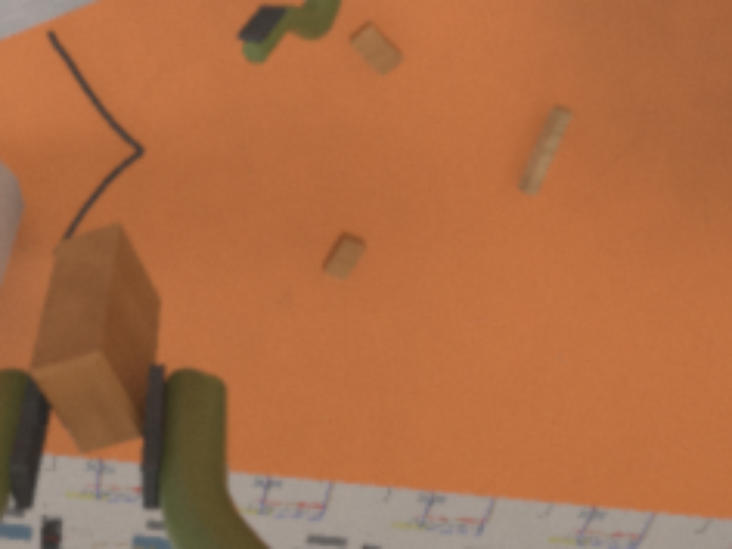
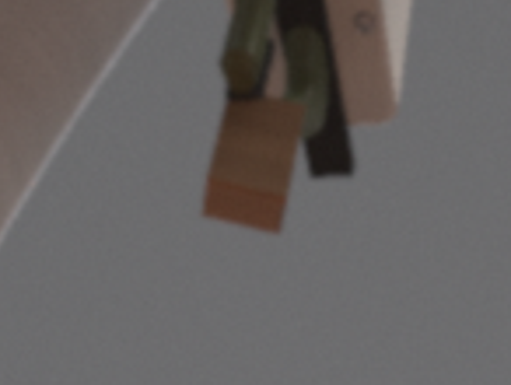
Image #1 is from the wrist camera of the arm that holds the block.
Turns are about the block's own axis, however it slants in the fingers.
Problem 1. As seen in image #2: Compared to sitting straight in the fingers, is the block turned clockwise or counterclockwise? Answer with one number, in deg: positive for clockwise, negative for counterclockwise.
21
